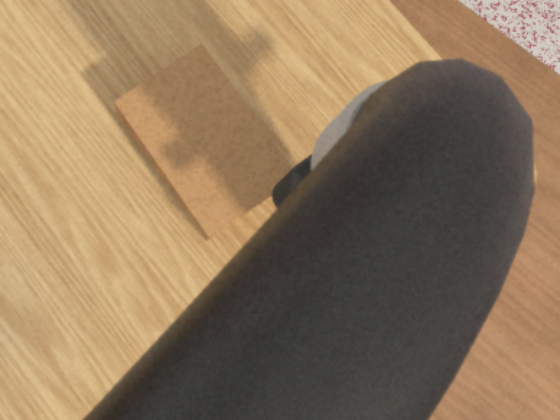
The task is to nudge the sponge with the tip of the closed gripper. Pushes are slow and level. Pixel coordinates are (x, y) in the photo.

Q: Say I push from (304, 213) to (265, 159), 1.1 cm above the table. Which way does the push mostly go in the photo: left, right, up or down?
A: up

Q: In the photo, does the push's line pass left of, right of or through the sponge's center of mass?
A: Right of it

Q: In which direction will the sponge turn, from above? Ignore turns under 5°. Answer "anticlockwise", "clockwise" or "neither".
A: anticlockwise
